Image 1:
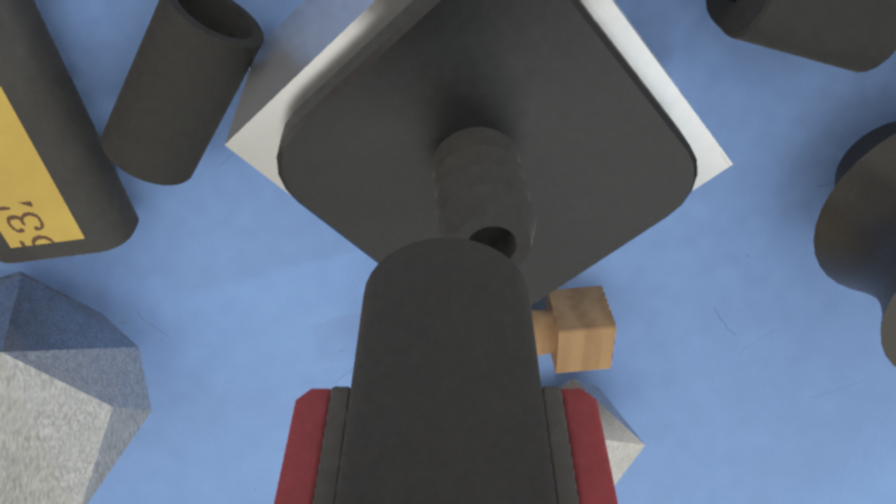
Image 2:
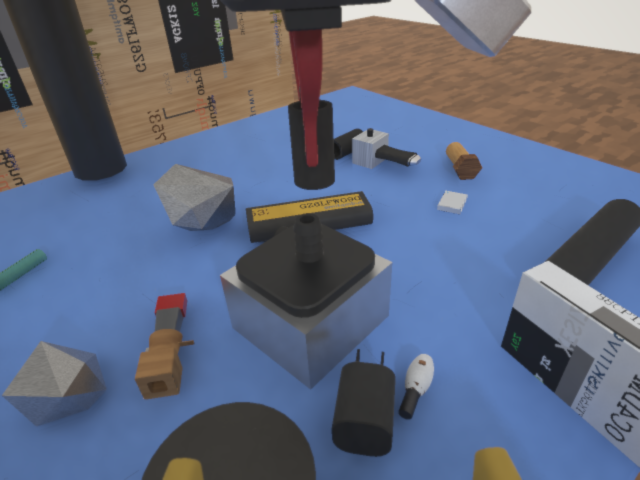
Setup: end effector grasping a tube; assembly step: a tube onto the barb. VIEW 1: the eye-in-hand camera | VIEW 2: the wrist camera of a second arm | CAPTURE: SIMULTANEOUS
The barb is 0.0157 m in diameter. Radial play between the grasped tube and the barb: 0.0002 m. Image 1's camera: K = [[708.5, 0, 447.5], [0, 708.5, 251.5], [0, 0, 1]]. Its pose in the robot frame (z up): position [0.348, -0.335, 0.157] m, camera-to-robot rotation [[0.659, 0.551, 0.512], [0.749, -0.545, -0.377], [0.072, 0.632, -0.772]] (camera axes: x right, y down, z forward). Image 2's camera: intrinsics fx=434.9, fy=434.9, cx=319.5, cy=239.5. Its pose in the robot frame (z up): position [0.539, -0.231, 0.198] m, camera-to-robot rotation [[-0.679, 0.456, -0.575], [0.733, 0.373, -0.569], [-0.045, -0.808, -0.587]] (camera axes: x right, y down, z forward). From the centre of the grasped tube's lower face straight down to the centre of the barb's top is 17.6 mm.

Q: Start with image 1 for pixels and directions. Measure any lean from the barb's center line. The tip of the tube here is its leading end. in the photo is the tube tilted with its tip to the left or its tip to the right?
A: right

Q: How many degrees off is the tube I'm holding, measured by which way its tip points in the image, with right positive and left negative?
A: 4.0°

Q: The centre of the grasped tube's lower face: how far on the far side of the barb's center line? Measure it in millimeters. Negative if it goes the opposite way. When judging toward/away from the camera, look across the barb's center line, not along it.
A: -6.6
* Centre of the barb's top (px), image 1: x=491, y=246
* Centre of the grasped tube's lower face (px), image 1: x=446, y=301
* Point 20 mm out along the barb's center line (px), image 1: x=509, y=342
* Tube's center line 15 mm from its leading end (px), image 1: x=446, y=393
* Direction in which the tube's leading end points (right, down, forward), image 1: [0.00, -0.63, 0.78]
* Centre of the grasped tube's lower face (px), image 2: x=314, y=181
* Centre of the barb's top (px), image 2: x=307, y=219
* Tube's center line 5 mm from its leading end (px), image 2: x=314, y=172
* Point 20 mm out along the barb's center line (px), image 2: x=304, y=185
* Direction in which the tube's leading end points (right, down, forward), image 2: [0.05, 0.85, 0.53]
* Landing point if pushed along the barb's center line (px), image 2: x=316, y=210
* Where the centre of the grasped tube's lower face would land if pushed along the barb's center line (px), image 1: x=438, y=219

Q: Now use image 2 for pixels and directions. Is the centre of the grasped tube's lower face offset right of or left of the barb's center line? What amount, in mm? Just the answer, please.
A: 5.2 mm right

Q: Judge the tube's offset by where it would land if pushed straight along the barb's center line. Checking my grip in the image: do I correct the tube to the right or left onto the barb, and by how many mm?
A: Left, 5.2 mm

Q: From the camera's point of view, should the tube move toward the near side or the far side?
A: Toward the near side.

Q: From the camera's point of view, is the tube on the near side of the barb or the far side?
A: The far side.
